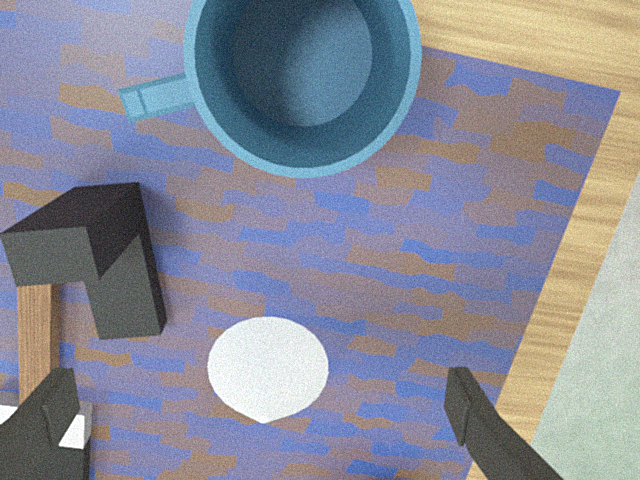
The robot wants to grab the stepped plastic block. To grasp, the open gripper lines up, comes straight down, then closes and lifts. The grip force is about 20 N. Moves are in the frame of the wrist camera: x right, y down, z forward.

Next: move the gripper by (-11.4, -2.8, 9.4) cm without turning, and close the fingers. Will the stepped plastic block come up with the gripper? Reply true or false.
false

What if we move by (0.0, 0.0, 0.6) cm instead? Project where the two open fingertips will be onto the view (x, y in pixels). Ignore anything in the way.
(87, 382) and (440, 381)
